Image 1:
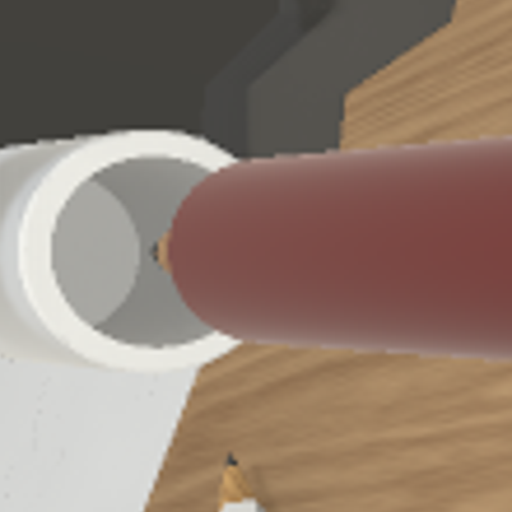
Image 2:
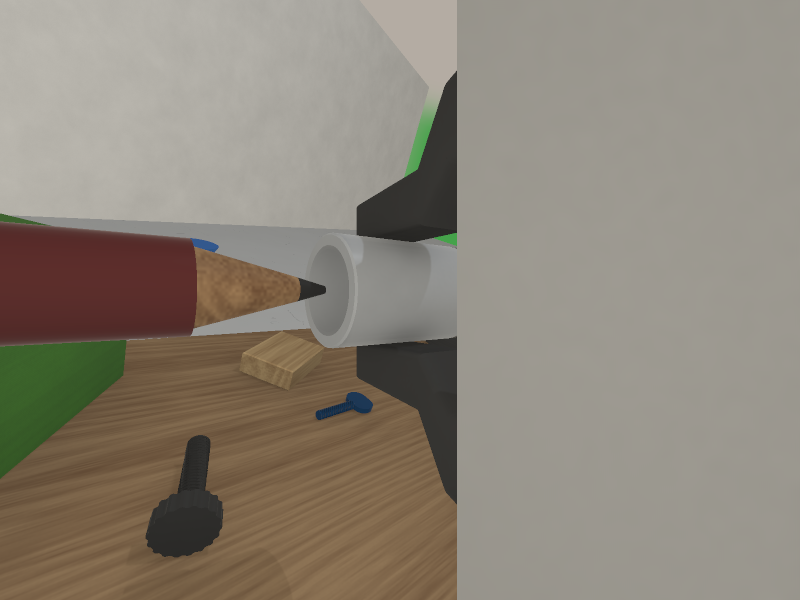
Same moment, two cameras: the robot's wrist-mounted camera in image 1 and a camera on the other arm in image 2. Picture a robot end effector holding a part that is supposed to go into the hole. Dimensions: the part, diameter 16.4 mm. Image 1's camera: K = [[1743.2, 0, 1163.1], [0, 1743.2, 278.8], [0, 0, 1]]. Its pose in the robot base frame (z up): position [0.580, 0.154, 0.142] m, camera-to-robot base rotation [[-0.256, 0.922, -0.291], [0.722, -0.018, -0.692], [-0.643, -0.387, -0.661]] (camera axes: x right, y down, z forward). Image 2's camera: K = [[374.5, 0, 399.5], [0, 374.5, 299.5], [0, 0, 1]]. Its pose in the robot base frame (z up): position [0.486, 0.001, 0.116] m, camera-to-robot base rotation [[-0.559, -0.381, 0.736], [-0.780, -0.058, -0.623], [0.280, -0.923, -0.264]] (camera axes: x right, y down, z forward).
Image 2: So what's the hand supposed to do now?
It's lined up and straight, so push it straight in.
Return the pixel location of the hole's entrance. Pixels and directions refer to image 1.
[159, 252]
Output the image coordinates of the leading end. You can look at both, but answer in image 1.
[160, 252]
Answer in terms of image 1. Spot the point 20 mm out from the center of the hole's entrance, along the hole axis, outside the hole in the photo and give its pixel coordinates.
[244, 251]
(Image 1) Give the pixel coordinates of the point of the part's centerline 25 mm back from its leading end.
[269, 251]
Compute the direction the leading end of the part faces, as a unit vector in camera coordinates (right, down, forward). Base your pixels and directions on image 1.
[-0.76, -0.01, 0.65]
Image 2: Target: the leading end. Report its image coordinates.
[324, 289]
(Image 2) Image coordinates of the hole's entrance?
[326, 290]
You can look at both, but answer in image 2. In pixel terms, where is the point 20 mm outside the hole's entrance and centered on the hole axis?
[222, 288]
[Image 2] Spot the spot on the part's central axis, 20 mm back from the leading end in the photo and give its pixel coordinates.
[219, 288]
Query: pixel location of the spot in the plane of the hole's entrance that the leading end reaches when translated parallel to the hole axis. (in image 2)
[326, 289]
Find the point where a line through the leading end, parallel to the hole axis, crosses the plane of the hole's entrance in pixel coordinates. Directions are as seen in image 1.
[158, 252]
